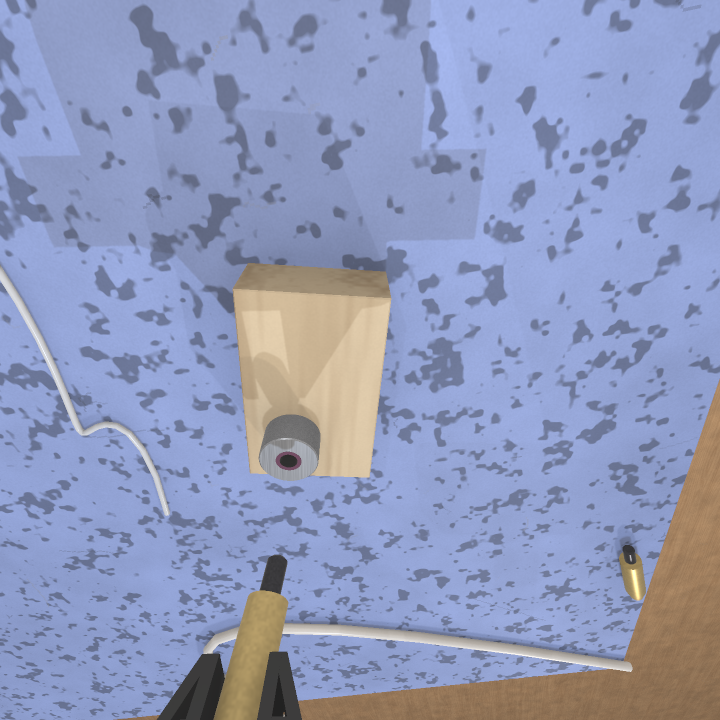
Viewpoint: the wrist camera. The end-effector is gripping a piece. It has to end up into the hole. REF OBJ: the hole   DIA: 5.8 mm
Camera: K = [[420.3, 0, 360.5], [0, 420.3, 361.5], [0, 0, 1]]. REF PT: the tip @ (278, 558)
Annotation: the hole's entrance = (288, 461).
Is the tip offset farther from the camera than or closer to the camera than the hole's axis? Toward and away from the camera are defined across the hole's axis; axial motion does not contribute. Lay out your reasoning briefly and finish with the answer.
Tip at (278, 558), hole at (288, 461)
Gap along the axis ≈ 30.6 mm
Pushed straight in, it lands at (291, 473)
Its miss has a component of 11.5 px farther from the camera
Scale that way ≈ 2.15 px/mm
Offset = 11.5 / 2.15 = 5.3 mm
Answer: farther

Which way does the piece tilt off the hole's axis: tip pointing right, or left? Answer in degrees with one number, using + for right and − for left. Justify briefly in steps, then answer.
Tip at (278, 558)
30 mm back along its center line: (245, 693)
If it were straight, that would be at (257, 690)
The difference has a component of 11.6 px left
At about 4.76 px/mm, that's 11.6 / 4.76 = 2.4 mm
Its back end leans asin(2.4 / 30) = 5° that way, so its tip points right
Answer: 5

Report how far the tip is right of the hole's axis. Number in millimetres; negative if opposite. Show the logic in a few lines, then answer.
Tip at (278, 558), hole at (288, 461)
Gap along the axis ≈ 30.6 mm
Pushed straight in, it lands at (291, 473)
Its miss has a component of 4.8 px right
Scale that way ≈ 3.06 px/mm
Offset = 4.8 / 3.06 = 1.6 mm
Answer: 1.6

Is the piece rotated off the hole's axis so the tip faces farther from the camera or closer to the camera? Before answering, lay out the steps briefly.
Tip at (278, 558)
30 mm back along its center line: (245, 693)
If it were straight, that would be at (257, 690)
The difference has a component of 5.3 px farther from the camera
At about 2.02 px/mm, that's 5.3 / 2.02 = 2.6 mm
Its back end leans asin(2.6 / 30) = 5° that way, so its tip points closer to the camera
Answer: closer

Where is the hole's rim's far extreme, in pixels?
(287, 467)

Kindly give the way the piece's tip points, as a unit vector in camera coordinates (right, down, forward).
[0.07, -0.59, 0.80]
